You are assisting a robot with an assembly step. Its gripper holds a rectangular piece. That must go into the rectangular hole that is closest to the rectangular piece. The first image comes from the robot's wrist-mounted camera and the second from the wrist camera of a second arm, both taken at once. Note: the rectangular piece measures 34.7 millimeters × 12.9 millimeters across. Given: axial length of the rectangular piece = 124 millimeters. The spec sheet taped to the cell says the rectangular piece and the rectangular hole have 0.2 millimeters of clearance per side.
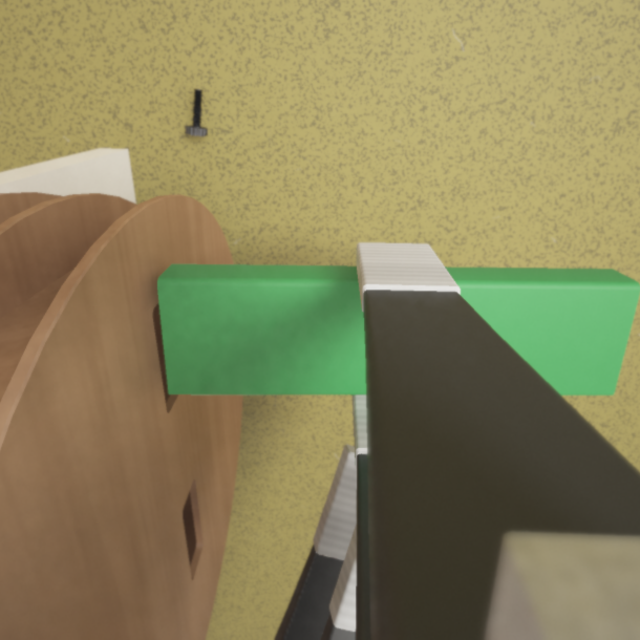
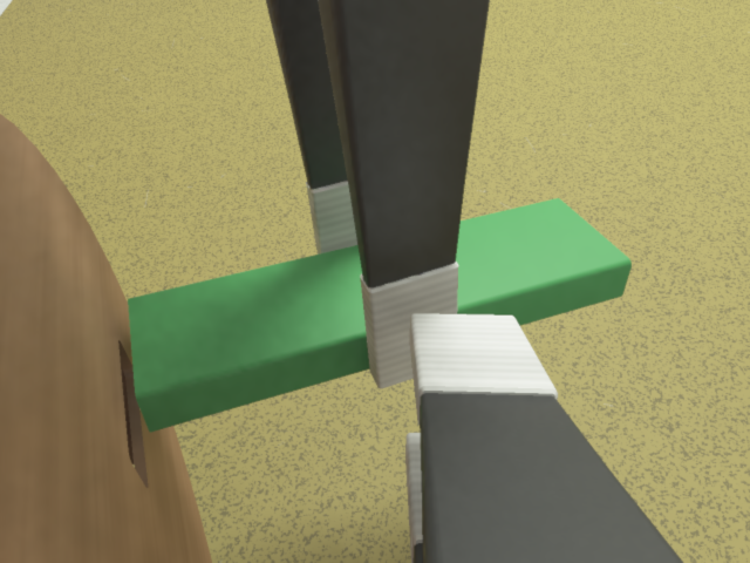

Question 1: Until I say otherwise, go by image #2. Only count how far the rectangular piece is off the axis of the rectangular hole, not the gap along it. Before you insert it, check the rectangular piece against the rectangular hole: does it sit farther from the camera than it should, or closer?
Farther
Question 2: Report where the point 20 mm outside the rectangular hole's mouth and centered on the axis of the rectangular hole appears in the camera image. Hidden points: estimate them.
(220, 382)
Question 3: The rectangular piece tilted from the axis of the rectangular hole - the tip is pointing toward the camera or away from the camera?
Toward
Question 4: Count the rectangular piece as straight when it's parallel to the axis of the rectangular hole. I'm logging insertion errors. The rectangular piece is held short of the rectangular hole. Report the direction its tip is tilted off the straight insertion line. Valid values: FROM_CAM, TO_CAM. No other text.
TO_CAM
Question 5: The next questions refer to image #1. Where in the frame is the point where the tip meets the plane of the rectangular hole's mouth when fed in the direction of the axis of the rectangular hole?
(159, 328)
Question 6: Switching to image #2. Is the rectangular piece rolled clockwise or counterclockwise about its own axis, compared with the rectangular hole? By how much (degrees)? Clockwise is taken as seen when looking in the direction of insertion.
3 degrees clockwise
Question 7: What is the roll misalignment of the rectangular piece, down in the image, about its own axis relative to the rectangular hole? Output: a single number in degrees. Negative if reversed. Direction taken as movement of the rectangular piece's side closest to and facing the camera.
-3
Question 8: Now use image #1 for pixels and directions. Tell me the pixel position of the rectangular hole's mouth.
(169, 352)
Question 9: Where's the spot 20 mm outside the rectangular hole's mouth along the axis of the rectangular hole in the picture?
(236, 353)
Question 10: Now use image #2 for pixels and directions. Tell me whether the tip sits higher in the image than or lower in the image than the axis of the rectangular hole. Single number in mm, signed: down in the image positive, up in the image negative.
-10.2
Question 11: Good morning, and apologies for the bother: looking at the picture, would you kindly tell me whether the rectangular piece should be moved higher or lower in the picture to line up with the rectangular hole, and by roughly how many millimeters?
Lower, by 10.2 mm
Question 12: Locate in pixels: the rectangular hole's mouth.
(132, 409)
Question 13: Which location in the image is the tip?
(138, 361)
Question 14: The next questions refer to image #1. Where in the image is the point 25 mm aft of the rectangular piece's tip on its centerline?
(262, 329)
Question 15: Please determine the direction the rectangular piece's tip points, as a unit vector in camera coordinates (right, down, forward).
[-1.00, -0.01, -0.03]
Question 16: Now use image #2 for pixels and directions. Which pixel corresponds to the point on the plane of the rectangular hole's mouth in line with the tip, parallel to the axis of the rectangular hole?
(123, 365)
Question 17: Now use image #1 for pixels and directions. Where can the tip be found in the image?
(171, 329)
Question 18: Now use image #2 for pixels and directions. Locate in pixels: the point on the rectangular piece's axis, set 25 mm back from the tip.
(243, 334)
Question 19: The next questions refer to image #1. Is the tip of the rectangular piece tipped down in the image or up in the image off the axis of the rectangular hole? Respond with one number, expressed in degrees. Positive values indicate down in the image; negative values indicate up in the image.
1
